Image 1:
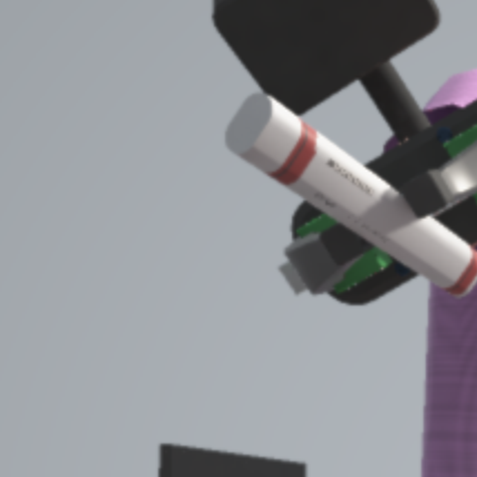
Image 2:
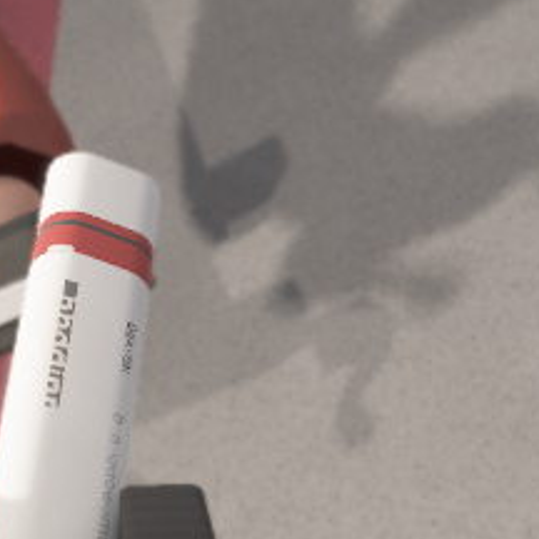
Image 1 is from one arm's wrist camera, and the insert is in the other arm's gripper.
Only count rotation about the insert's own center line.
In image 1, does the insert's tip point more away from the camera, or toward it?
toward
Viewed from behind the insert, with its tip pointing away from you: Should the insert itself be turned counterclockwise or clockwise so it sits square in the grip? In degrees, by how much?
counterclockwise, 23°
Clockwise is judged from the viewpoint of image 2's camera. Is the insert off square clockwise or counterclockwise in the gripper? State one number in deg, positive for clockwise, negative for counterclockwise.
+23
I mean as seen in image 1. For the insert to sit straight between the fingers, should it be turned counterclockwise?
no
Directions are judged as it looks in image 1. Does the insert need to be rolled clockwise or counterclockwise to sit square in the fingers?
clockwise
